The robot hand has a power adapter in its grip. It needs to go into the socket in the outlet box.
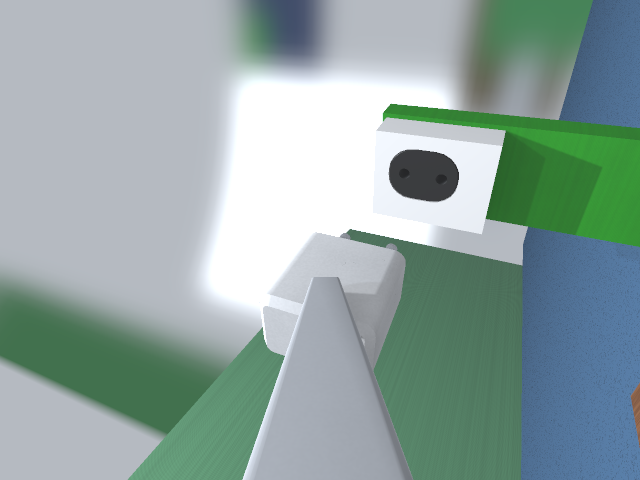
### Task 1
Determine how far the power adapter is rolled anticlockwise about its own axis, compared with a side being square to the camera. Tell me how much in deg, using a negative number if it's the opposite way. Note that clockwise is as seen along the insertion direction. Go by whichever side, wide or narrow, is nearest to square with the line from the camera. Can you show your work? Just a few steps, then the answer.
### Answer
Across its tip, its midline runs from (341, 235) to (397, 248)
Square to the camera, that would run from (342, 228) to (394, 256)
So it's rolled about 20° anticlockwise
=> +20
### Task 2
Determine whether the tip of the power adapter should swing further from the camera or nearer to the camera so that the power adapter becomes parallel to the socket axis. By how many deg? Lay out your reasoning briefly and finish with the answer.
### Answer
If it were straight, the power adapter would be seen about 40° from end-on
It's seen about 38° from end-on
Its tail end leans 40 - 38 = 2° nearer to the camera, so its tip points further from the camera
=> 2° nearer
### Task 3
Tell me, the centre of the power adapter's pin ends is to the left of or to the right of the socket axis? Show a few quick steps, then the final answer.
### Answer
Tip at (368, 242), socket at (422, 176)
Gap along the axis ≈ 67.3 mm
Pushed straight in, it lands at (410, 167)
Its miss has a component of 15.0 px to the left
Scale that way ≈ 1.97 px/mm
Offset = 15.0 / 1.97 = 7.6 mm
=> Left
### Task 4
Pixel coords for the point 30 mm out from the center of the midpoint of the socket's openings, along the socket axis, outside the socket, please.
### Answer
(408, 205)
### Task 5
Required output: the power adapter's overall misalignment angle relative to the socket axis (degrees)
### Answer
2
